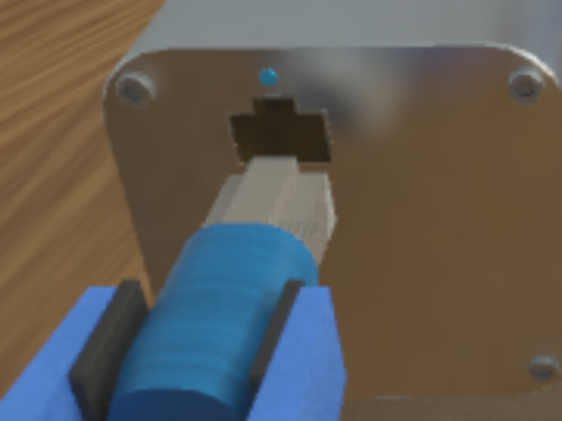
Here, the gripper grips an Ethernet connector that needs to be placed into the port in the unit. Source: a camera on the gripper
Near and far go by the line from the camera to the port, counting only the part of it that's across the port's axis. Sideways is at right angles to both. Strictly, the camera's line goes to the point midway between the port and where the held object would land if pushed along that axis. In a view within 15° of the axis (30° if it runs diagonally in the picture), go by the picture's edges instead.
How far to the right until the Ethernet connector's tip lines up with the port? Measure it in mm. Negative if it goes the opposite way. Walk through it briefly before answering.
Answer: Tip at [283, 196], port at [280, 138]
Gap along the axis ≈ 11.6 mm
Pushed straight in, it lands at [303, 150]
Its miss has a component of 26.1 px to the right
Scale that way ≈ 8.24 px/mm
Offset = 26.1 / 8.24 = 3.2 mm
Answer: -3.2

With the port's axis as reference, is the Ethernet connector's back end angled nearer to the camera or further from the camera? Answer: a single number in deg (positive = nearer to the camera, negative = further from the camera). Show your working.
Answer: If it were straight, the Ethernet connector would be seen about 33° from end-on
It's seen about 35° from end-on
Its back end leans 35 - 33 = 2° further from the camera, so its tip points nearer to the camera
Answer: -2

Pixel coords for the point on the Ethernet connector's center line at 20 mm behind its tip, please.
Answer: [240, 293]

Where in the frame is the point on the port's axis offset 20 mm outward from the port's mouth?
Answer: [242, 220]

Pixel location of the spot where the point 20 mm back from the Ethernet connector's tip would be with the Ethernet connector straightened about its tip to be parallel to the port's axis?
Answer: [243, 290]
